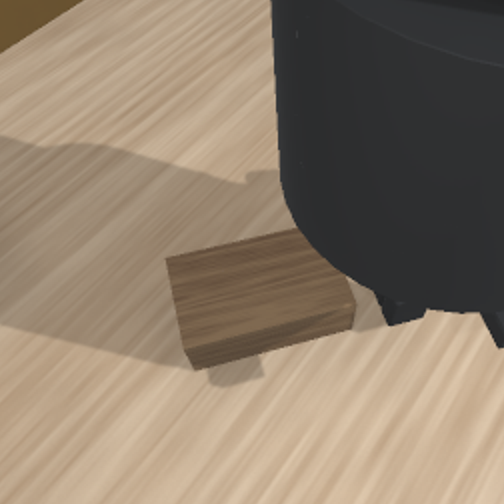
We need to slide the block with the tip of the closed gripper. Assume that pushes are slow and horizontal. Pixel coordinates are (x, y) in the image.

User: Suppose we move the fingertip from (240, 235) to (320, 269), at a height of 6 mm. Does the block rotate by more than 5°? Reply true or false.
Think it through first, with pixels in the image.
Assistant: In the image, it goes mostly right.
The center of mass is at (260, 294). Projected to the push's height, it's at (261, 299).
The push's line passes above the center of mass.
Pushing right, above the center of mass, turns it clockwise.
Answer: true
